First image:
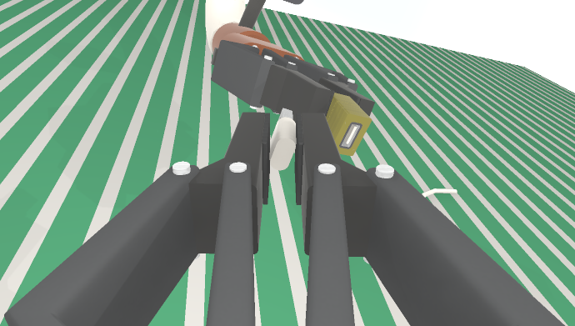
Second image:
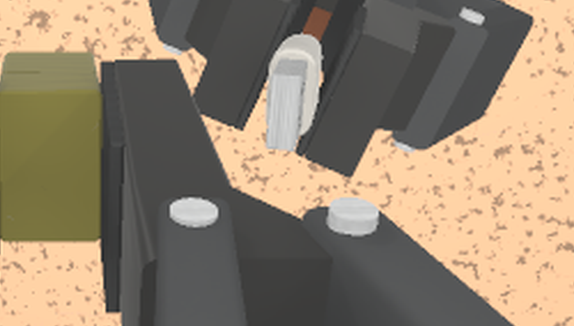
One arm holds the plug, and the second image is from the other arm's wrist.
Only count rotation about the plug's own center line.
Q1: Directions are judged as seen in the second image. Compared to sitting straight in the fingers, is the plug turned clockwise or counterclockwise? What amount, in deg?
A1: counterclockwise, 18°
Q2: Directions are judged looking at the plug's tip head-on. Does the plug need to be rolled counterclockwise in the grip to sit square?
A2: no
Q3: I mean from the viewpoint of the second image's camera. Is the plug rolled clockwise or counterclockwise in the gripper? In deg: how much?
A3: counterclockwise, 18°
